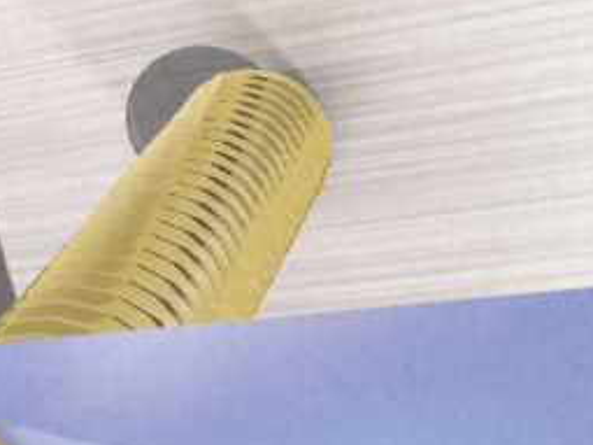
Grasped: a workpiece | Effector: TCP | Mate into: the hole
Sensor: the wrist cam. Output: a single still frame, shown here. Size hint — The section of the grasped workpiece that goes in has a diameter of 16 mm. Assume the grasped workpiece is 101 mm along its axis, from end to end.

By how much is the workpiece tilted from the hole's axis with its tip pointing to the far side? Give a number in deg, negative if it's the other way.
+4
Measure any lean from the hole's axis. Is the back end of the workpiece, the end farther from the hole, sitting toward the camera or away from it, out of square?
Toward the camera
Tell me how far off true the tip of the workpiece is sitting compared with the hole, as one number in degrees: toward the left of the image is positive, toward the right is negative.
-4°
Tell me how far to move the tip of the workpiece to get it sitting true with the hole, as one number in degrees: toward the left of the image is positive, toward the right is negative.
4°
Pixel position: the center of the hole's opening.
[205, 123]
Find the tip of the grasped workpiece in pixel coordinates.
[255, 142]
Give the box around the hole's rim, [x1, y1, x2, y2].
[125, 45, 287, 197]
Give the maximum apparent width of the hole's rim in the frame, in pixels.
164
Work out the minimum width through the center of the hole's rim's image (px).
149
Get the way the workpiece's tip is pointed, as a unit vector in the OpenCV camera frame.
[0.38, -0.34, 0.86]
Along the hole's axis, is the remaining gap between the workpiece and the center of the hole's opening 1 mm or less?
Yes
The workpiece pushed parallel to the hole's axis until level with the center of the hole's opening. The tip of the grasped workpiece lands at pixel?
[257, 139]
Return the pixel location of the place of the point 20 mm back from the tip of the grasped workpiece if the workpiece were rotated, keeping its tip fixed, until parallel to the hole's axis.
[217, 226]
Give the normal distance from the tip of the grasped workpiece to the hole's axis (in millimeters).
5.4
